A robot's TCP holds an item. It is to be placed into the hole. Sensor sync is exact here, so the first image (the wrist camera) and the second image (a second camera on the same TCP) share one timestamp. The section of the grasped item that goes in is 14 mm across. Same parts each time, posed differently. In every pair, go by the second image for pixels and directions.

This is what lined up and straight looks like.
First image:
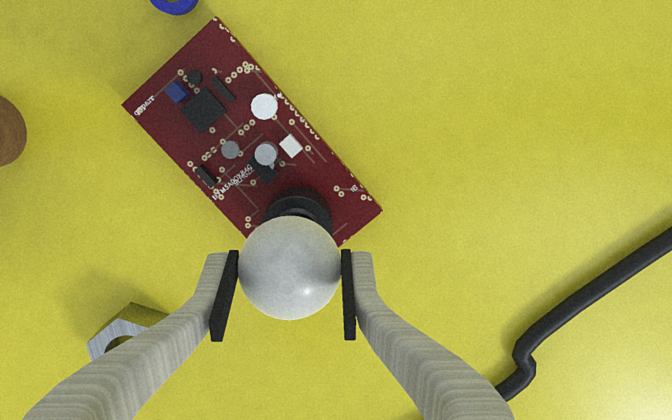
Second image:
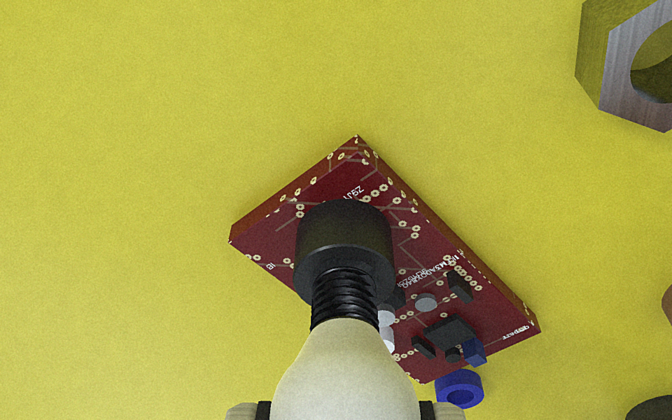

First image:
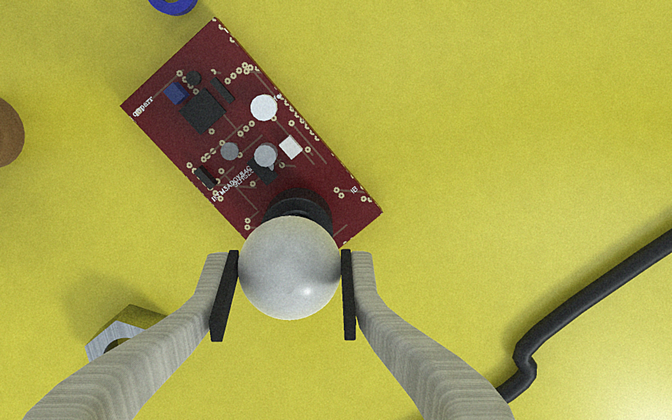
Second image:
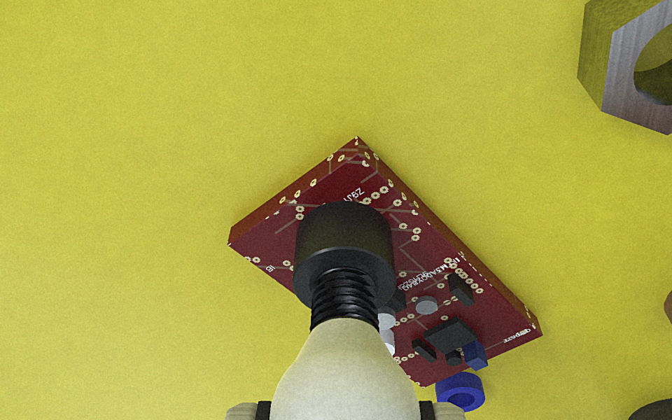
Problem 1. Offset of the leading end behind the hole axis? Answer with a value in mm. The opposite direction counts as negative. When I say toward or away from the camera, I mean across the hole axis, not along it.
0.3
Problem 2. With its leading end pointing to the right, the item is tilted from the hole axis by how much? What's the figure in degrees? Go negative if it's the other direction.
0
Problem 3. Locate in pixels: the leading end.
(344, 286)
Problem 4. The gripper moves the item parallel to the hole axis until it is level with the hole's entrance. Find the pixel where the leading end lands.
(344, 286)

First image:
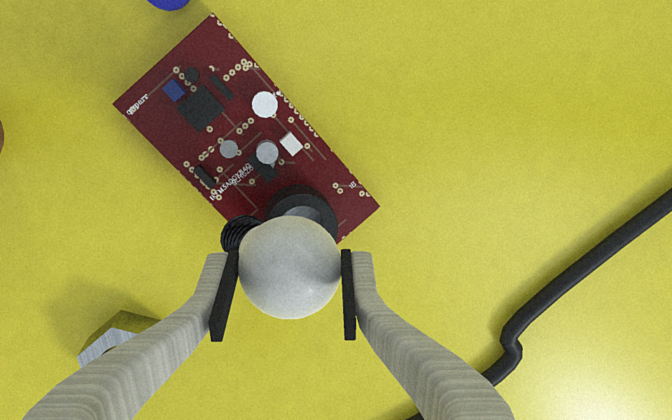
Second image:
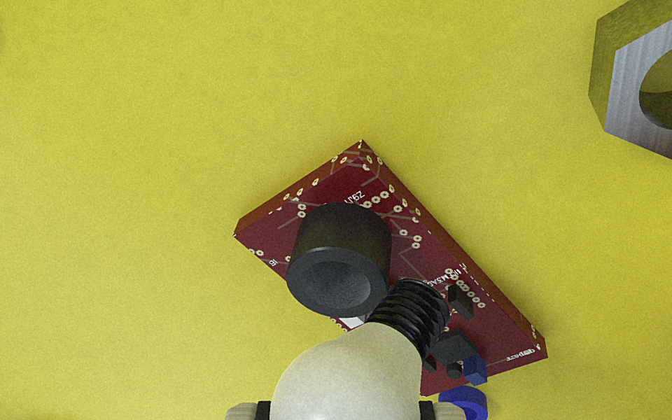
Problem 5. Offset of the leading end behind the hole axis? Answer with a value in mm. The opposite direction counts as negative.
-1.0
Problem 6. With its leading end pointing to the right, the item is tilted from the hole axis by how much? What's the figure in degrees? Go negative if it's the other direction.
24
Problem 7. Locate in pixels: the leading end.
(420, 302)
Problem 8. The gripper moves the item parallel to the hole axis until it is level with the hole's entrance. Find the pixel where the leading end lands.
(420, 292)

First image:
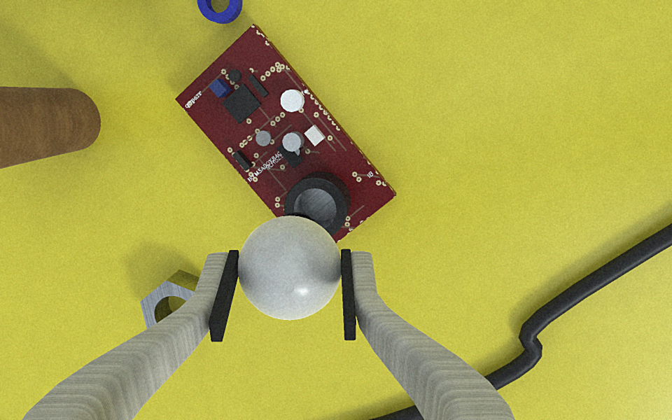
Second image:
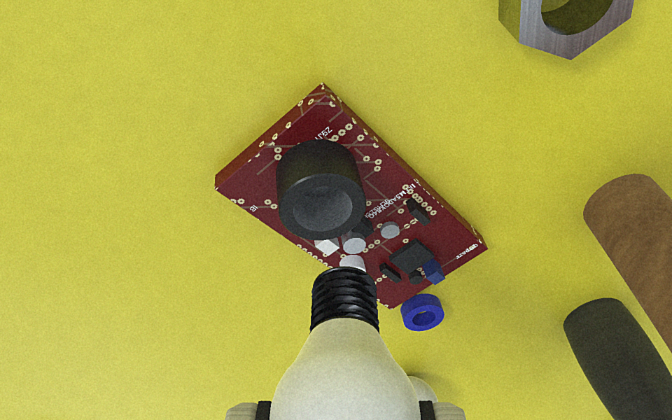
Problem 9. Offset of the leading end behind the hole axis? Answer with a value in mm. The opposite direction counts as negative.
-1.2
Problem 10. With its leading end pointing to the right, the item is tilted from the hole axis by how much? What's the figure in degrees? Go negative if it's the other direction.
8
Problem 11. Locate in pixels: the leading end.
(344, 286)
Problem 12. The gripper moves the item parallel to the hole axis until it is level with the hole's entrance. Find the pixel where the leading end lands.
(329, 205)
